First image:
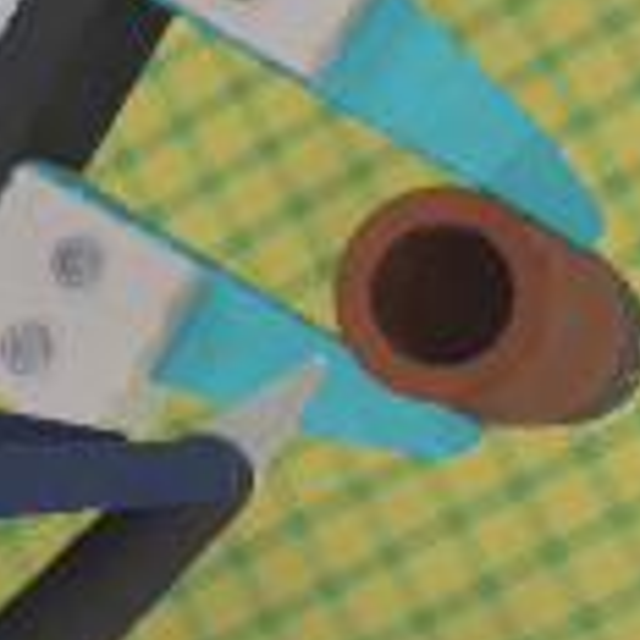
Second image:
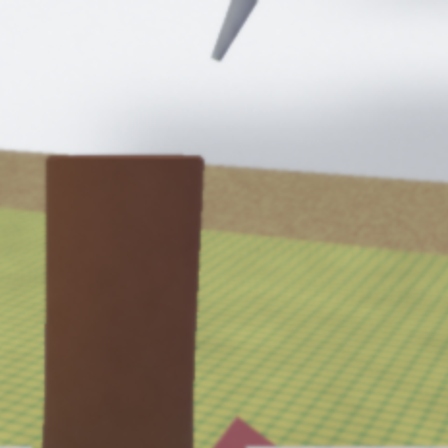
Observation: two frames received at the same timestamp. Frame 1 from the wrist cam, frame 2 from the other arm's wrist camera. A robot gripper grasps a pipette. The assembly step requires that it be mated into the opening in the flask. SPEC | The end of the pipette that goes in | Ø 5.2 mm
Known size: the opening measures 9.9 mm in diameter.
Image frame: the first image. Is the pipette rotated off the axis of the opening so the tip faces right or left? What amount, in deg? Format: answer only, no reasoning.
11.6° right
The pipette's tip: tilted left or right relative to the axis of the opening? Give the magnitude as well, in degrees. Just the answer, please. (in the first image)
11.6° right
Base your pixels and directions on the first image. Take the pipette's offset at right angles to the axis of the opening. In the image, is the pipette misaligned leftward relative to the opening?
Yes
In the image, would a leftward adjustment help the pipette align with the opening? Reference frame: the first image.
No
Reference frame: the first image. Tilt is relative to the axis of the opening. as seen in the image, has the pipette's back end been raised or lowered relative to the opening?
it's been lowered.
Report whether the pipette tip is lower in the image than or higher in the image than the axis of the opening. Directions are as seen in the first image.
lower
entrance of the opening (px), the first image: (441, 294)
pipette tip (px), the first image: (321, 361)
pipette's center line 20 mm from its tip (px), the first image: (200, 484)
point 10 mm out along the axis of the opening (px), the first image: (421, 287)
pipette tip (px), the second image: (215, 59)
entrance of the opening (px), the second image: (124, 155)
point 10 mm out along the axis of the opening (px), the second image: (127, 38)
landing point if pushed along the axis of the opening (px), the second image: (210, 154)
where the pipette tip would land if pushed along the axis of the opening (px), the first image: (341, 363)
